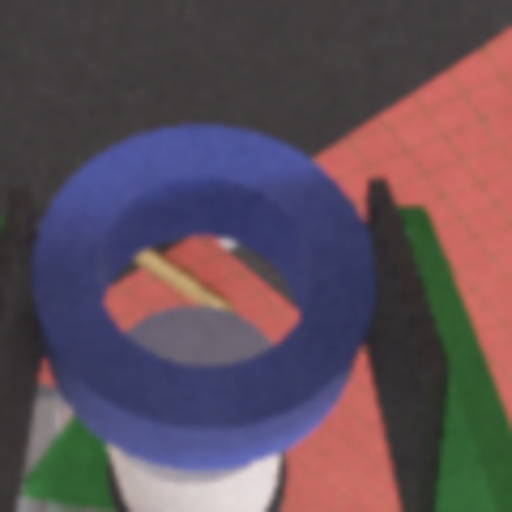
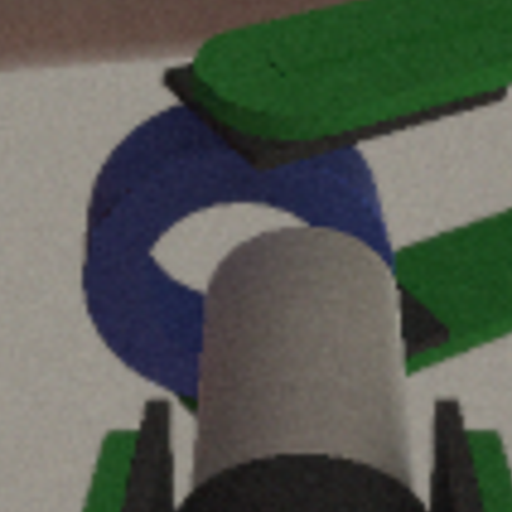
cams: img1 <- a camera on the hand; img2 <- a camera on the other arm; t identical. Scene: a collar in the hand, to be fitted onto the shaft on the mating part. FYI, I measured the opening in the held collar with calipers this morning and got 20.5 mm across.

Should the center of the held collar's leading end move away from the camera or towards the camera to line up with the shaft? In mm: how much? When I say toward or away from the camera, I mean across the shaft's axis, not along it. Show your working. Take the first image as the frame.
The first image: leading end at [200, 321], shaft at [193, 392]
The second image: leading end at [239, 284], shaft at [302, 303]
Let g be the gap along the axis, d the offset away from the first image's camera, and s the offset to the right in the first image
s ≈ 1.1 mm
In the first image it looks 7.3 mm out along the axis: 0.31 g + 0.95 d - 0.01 s = 7.3
In the second image it looks 2.0 mm out along the axis: 0.63 g + 0.11 d - 0.77 s = 2.0
Solving: g = 3.4 mm, d = 6.6 mm
=> 6.6 mm towards
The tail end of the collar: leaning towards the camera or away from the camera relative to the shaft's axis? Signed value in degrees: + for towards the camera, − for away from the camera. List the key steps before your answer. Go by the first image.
Leading end at [200, 321]
10 mm back along its center line: [204, 277]
If it were straight, that would be at [199, 284]
The difference has a component of 7.2 px away from the camera
At about 9.47 px/mm, that's 7.2 / 9.47 = 0.8 mm
Its tail end leans asin(0.8 / 10) = 5° that way, so its leading end points towards the camera
=> -5
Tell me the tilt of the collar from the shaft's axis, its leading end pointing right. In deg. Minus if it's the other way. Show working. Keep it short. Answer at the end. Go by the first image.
Leading end at [200, 321]
10 mm back along its center line: [204, 277]
If it were straight, that would be at [199, 284]
The difference has a component of 5.2 px right
At about 10.36 px/mm, that's 5.2 / 10.36 = 0.5 mm
Its tail end leans asin(0.5 / 10) = 3° that way, so its leading end points left
=> -3
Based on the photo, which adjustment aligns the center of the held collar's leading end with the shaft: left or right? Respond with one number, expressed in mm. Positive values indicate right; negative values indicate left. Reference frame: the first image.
-1.1
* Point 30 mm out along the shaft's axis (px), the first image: [187, 279]
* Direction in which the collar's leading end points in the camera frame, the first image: [-0.03, 0.62, 0.79]
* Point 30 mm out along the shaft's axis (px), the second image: [302, 147]
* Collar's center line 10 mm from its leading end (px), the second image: [234, 232]
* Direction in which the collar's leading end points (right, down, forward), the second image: [0.08, 0.57, -0.82]
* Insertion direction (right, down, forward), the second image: [0.00, 0.61, -0.80]
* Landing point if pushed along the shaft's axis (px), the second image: [237, 304]
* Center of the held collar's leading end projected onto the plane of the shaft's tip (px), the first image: [200, 333]
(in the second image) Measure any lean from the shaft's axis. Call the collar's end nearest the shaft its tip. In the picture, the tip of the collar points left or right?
right
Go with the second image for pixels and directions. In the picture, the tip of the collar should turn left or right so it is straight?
left
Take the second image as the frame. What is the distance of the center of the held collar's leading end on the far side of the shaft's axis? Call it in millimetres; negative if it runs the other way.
0.4
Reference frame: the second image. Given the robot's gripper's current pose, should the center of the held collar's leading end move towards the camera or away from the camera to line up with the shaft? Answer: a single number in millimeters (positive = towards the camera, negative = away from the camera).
0.4
